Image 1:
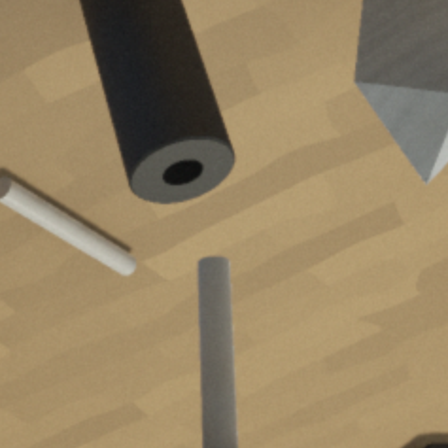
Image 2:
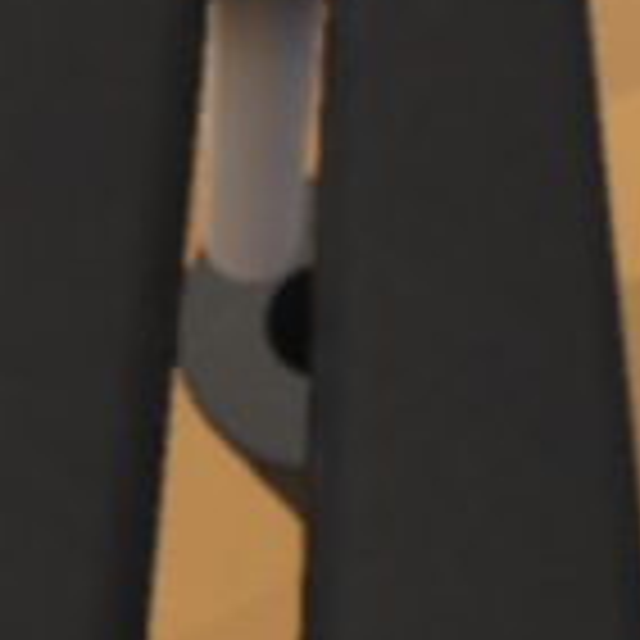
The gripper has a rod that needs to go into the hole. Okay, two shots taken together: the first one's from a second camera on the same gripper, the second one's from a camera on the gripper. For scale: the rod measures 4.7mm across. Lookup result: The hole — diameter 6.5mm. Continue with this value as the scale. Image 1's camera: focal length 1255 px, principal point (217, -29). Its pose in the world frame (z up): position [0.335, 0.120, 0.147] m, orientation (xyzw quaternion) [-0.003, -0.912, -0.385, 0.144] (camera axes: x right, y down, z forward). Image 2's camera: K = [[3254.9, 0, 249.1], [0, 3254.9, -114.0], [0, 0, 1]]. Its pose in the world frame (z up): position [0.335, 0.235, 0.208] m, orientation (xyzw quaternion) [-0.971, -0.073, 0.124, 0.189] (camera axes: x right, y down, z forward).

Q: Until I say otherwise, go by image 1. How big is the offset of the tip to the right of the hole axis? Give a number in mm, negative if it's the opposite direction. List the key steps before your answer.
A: Tip at (213, 263), hole at (182, 172)
Gap along the axis ≈ 16.3 mm
Pushed straight in, it lands at (185, 171)
Its miss has a component of 2.7 px right
Scale that way ≈ 6.62 px/mm
Offset = 2.7 / 6.62 = 0.4 mm
Final answer: 0.4
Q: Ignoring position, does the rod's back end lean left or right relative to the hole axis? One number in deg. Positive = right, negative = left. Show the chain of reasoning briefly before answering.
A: Tip at (213, 263)
20 mm back along its center line: (218, 402)
If it were straight, that would be at (253, 392)
The difference has a component of 36.5 px left
At about 7.58 px/mm, that's 36.5 / 7.58 = 4.8 mm
Its back end leans asin(4.8 / 20) = 14° that way, so its tip points right
Final answer: -14
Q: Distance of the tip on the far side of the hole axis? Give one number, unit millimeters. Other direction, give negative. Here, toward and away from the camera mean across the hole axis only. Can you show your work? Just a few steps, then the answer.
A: Image 1: tip at (213, 263), hole at (182, 172)
Image 2: tip at (251, 236), hole at (322, 319)
Let g be the gap along the axis, d the offset away from image 1's camera, and s the offset to the right in image 1
s ≈ 0.4 mm
In image 1 it looks 13.5 mm out along the axis: 0.84 g + 0.55 d = 13.5
In image 2 it looks 5.4 mm out along the axis: 0.33 g + 0.81 d + 0.48 s = 5.4
Solving: g = 16.2 mm, d = -0.2 mm
Final answer: -0.2
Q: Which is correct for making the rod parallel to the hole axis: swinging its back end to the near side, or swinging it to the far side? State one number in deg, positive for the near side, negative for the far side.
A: 3
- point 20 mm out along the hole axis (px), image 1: (218, 287)
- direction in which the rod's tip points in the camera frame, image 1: [-0.04, -0.78, 0.62]
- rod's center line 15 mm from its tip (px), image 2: (259, 117)
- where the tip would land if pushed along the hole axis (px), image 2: (315, 324)
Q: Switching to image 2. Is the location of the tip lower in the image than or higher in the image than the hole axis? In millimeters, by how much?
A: 0.2 mm lower
